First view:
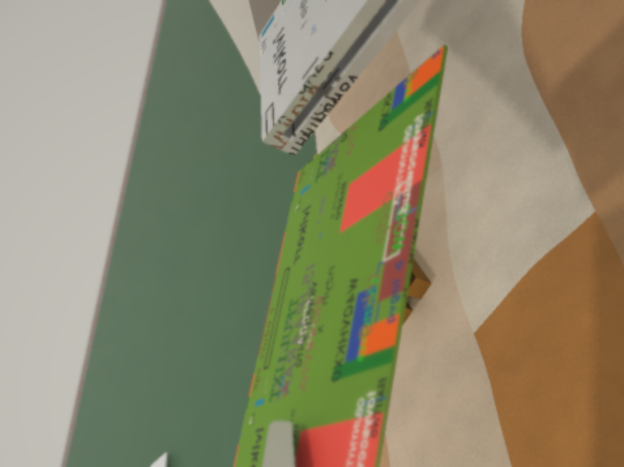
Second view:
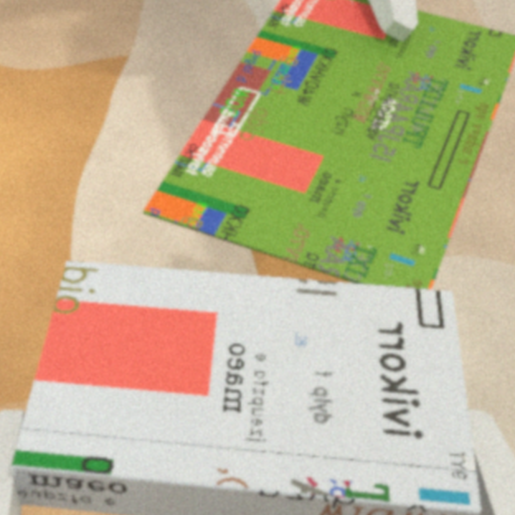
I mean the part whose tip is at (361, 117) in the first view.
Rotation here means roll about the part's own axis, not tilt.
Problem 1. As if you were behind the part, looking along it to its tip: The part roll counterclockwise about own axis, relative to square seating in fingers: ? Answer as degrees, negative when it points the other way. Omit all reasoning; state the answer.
-25
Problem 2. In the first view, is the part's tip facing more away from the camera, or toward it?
away
